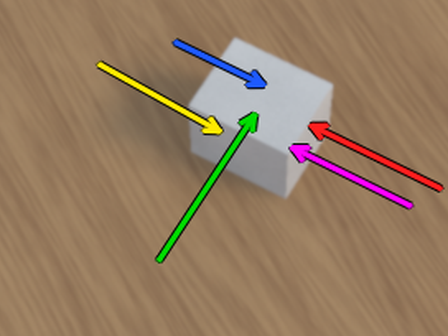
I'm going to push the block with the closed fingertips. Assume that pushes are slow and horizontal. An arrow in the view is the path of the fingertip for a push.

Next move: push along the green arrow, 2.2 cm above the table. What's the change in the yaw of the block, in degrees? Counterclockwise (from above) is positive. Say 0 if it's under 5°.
0
